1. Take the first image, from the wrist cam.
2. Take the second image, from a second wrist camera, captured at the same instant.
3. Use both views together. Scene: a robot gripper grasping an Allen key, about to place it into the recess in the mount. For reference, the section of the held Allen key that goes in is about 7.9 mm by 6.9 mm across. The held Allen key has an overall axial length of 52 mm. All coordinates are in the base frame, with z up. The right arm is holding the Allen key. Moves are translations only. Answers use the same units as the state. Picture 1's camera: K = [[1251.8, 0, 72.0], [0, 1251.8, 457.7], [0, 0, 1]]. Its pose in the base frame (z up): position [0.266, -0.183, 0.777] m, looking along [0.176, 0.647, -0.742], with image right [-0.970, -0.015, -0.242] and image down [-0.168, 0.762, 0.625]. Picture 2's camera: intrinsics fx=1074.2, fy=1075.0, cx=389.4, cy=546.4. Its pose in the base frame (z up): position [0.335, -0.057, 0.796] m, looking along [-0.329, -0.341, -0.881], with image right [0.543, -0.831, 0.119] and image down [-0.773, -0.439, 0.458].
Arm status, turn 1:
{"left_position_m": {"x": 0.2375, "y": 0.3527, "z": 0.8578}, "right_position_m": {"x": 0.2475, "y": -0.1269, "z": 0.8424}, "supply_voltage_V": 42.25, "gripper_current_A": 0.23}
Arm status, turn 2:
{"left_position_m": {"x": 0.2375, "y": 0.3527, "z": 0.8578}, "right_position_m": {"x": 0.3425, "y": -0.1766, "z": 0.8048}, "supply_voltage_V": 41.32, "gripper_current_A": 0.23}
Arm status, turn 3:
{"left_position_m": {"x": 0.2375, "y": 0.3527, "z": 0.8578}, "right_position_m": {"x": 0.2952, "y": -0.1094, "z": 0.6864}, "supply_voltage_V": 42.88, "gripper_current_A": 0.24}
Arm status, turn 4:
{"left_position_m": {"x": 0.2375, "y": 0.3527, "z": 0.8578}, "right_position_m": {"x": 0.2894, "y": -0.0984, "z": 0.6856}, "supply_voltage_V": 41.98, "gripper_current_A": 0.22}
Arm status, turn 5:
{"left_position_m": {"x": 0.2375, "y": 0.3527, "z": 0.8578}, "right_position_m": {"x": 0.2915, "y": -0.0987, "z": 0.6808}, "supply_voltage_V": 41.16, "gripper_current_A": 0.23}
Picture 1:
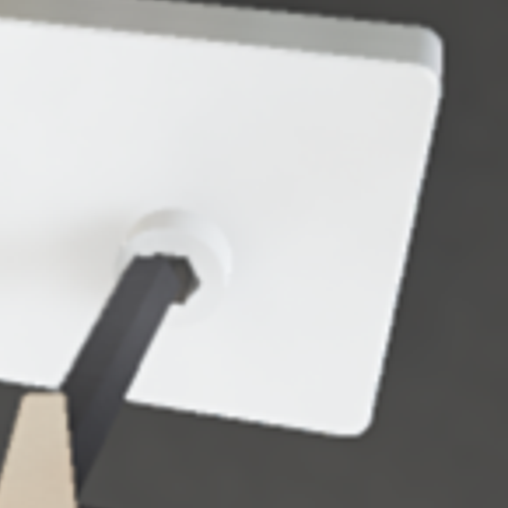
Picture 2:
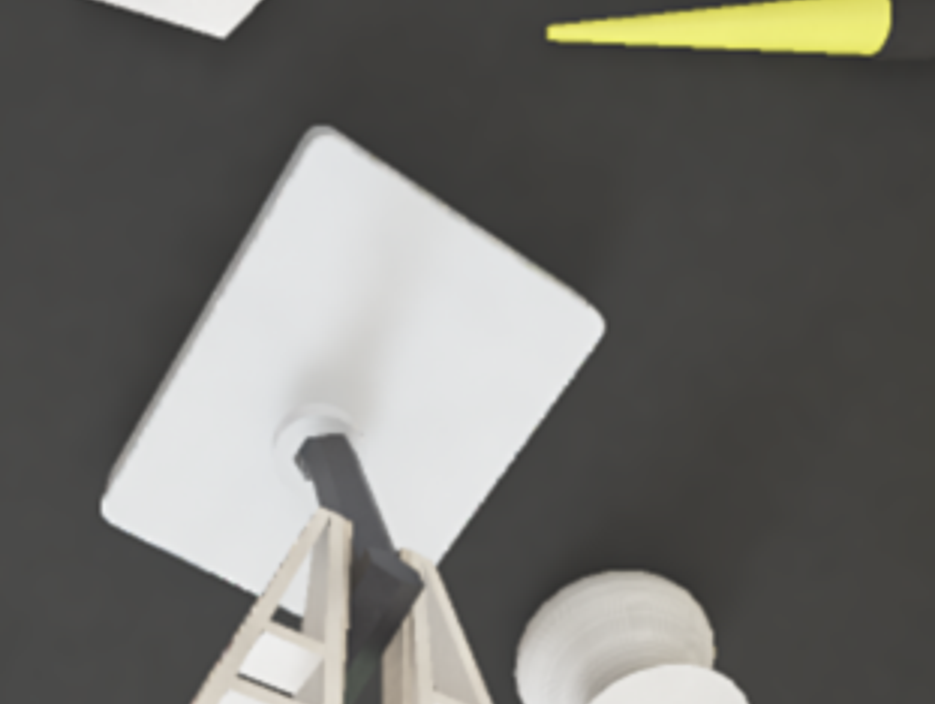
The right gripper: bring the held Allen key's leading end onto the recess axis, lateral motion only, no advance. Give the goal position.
{"x": 0.2895, "y": -0.0980, "z": 0.6808}

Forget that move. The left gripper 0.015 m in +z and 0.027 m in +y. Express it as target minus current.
{"x": 0.0000, "y": 0.0270, "z": 0.0150}
